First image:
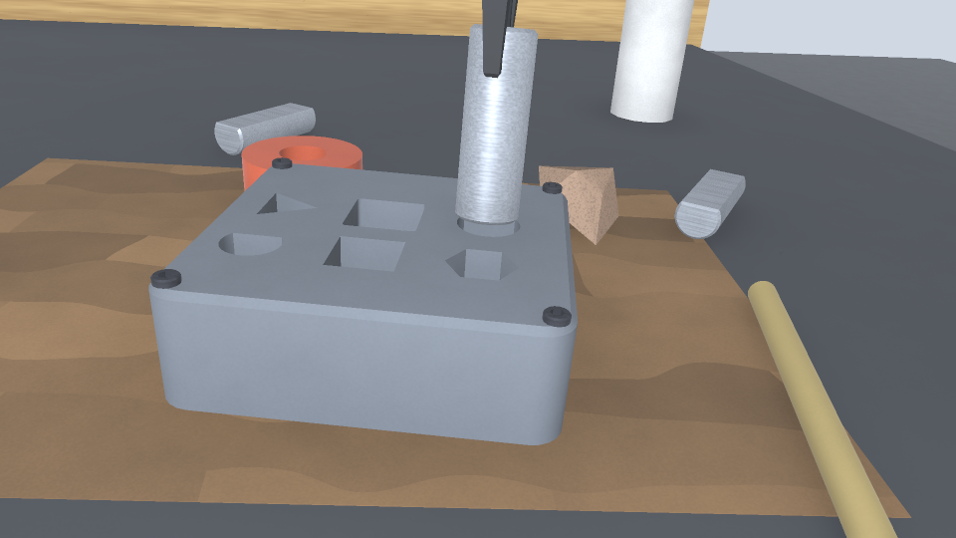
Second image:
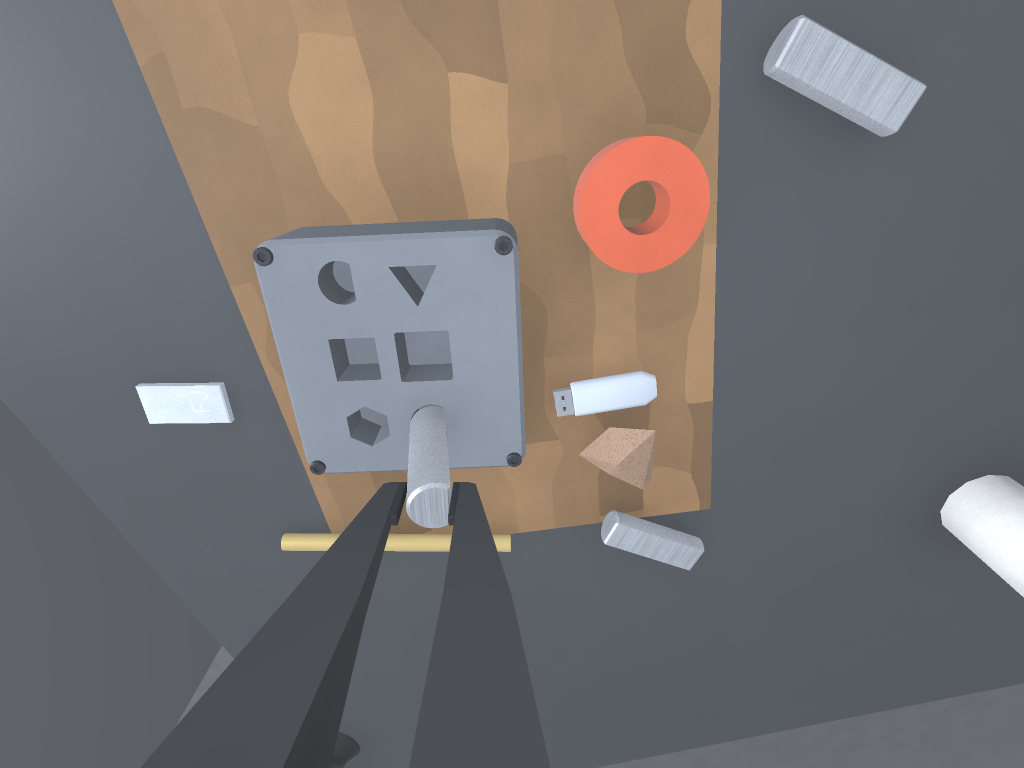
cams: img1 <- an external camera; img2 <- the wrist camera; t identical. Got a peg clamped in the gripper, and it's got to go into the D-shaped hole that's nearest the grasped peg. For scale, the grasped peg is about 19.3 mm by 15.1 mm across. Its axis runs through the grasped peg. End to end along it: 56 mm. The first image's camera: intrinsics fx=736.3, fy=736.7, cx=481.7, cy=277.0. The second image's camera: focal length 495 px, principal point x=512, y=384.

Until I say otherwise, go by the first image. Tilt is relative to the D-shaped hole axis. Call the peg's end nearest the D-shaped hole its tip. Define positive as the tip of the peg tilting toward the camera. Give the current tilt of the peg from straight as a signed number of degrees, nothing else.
8.6

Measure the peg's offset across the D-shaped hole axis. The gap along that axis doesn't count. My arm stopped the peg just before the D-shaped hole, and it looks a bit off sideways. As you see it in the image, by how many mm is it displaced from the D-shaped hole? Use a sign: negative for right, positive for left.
+0.8 mm

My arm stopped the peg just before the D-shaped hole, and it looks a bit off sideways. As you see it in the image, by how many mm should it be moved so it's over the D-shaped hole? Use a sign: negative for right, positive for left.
-0.8 mm

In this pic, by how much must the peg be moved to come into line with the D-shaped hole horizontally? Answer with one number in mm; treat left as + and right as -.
-0.8 mm
